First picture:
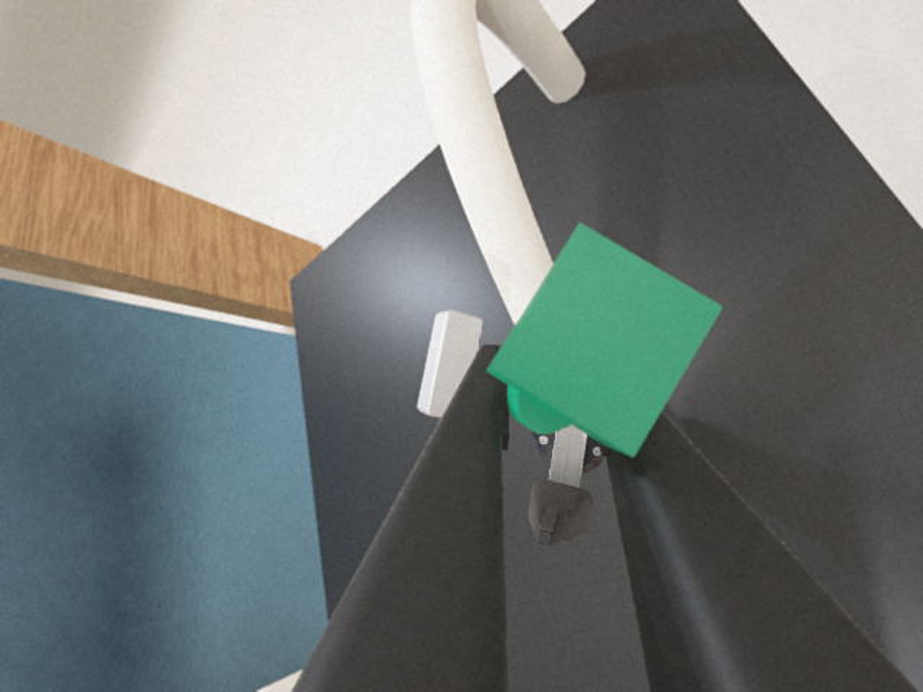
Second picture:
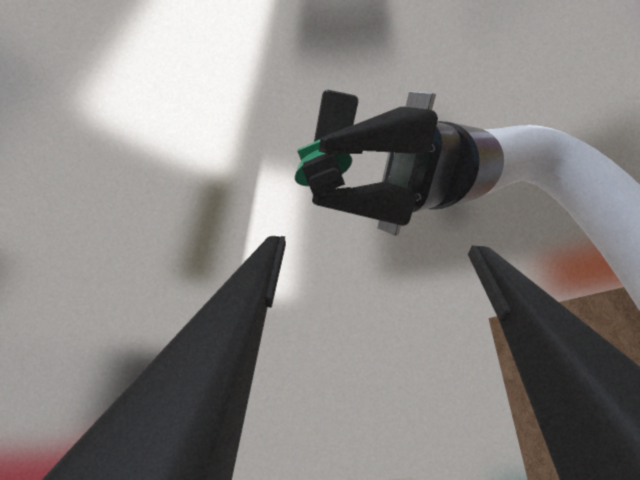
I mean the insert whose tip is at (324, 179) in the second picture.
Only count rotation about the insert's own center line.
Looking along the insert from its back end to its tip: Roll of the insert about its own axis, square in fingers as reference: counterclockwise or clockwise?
clockwise

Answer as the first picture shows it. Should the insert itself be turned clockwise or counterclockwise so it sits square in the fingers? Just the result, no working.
counterclockwise

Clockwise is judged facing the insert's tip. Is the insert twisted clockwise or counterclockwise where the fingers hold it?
counterclockwise
